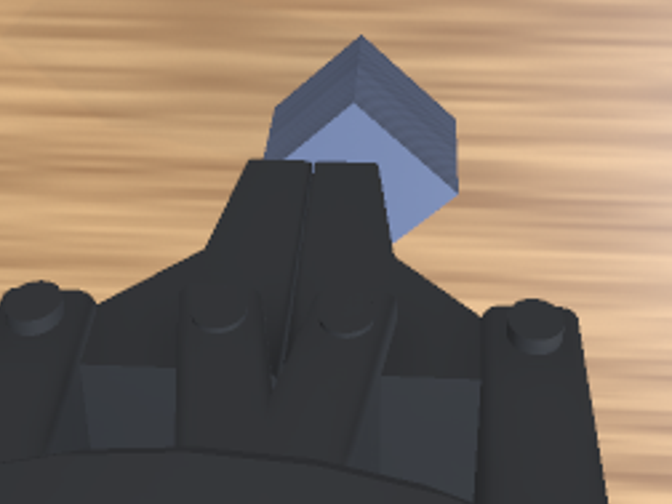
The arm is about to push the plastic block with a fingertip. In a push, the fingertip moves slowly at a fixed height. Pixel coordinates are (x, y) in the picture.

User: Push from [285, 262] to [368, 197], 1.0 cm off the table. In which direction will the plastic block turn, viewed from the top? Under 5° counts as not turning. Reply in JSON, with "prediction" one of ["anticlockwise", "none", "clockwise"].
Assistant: {"prediction": "anticlockwise"}
